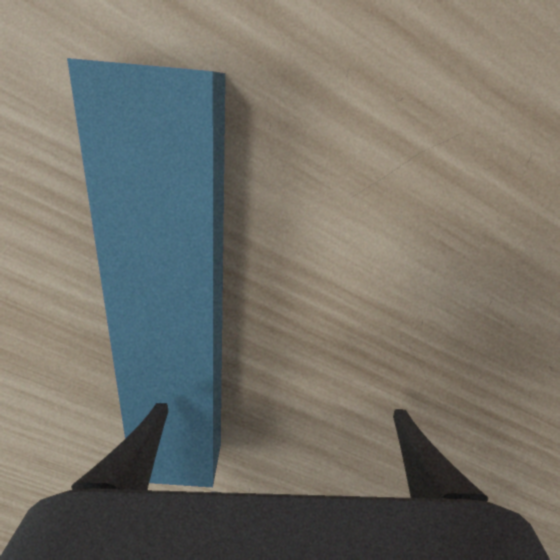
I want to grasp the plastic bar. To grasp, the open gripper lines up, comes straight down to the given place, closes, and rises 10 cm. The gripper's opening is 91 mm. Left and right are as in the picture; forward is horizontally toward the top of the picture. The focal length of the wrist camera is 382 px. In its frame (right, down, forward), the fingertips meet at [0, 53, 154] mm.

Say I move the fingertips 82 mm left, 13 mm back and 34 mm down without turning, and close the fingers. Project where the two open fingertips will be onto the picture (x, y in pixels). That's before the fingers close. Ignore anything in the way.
[28, 373] and [209, 377]

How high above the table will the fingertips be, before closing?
2 mm

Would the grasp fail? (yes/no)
yes

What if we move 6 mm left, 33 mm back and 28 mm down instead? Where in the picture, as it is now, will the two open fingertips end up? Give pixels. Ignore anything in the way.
[181, 414] and [360, 418]

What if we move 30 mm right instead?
[243, 407] and [469, 413]

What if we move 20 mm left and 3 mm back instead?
[121, 412] and [343, 418]

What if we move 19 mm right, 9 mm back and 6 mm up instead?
[214, 434] and [441, 440]

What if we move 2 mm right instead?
[173, 407] and [399, 413]

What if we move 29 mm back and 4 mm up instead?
[174, 462] and [386, 468]
